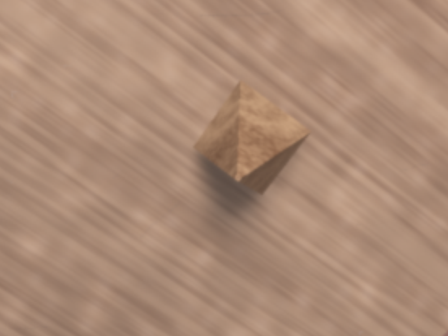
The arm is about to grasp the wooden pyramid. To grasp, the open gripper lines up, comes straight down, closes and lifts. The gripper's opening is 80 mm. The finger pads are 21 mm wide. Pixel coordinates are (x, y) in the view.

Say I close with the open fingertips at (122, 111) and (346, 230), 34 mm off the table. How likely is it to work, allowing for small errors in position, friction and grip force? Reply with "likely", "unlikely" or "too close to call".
likely
